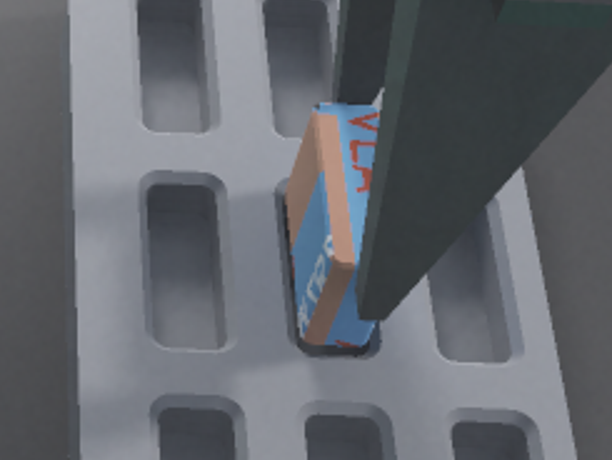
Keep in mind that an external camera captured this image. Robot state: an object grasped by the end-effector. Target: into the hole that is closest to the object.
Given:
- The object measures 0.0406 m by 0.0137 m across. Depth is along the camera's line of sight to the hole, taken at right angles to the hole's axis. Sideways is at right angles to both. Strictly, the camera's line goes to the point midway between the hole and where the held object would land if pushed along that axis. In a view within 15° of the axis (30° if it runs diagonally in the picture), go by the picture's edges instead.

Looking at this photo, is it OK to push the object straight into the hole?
Yes. It's lined up and straight, so push it straight in.
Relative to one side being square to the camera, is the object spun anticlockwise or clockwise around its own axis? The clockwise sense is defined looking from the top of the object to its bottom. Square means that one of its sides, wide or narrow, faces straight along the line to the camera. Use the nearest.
Anticlockwise
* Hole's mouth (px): (326, 265)
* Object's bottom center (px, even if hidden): (324, 264)
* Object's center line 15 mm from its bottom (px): (341, 221)
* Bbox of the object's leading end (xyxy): [287, 187, 364, 345]
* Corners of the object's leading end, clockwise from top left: (287, 187), (345, 190), (364, 345), (303, 342)
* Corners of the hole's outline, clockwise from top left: (282, 183), (352, 186), (373, 352), (299, 348)
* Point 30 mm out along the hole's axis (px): (360, 176)
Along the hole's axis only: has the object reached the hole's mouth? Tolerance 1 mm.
Yes
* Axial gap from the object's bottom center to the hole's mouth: 0 mm
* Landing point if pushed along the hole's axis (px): (324, 265)
